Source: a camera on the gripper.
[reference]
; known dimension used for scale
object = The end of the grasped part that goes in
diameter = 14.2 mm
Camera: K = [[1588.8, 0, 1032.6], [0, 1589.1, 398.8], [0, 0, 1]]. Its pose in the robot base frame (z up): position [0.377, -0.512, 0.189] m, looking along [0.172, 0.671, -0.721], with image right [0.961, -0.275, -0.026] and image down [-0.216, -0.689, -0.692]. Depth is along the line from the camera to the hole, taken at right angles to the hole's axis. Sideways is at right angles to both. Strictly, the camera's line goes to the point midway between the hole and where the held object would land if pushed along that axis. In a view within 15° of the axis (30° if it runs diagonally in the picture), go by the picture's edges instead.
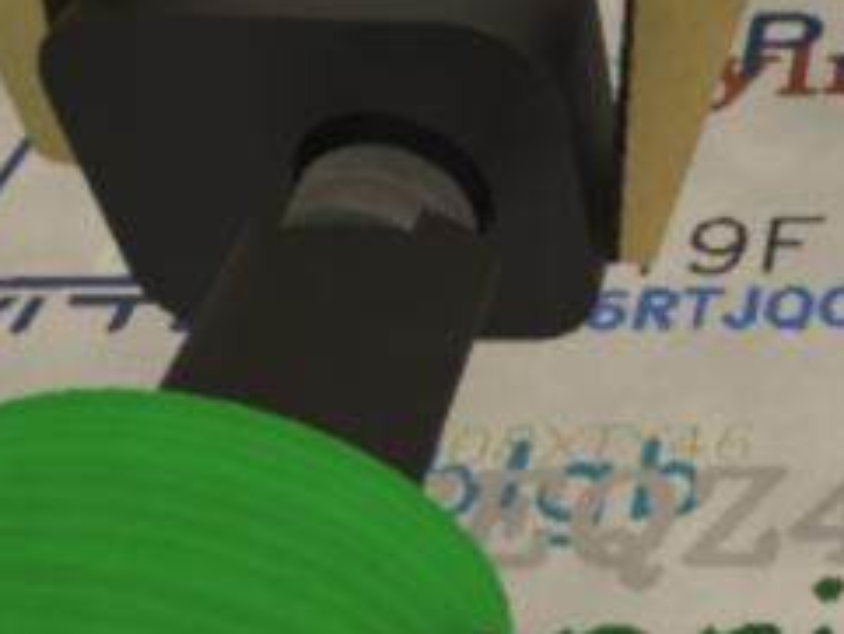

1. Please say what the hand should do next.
It's lined up and straight, so guide it straight in.
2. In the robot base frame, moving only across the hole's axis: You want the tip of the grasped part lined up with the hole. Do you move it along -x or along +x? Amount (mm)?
0 mm
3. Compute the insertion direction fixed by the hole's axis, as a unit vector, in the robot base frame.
[0.26, 0.97, -0.02]
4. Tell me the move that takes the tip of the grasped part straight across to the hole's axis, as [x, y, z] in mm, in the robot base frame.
[0.0, 0.0, 0.7]
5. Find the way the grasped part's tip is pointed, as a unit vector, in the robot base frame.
[0.26, 0.97, -0.04]
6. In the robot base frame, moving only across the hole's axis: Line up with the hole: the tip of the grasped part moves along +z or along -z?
+z
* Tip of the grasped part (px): (391, 211)
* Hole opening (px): (394, 192)
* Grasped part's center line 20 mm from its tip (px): (317, 375)
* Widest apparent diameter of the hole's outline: 208 px
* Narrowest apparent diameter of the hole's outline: 142 px
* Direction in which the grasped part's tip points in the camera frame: [-0.02, -0.70, 0.72]
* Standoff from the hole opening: 2 mm
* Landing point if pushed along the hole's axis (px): (396, 199)
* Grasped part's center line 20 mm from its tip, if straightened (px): (318, 379)
